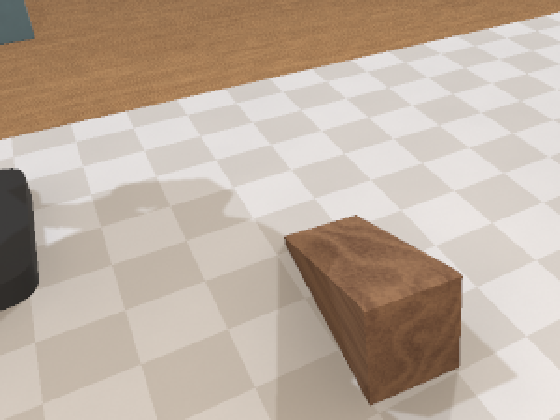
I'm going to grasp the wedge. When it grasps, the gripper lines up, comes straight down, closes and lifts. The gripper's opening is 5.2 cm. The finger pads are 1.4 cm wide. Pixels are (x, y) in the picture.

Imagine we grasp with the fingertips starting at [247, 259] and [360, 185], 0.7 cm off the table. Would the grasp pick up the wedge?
No
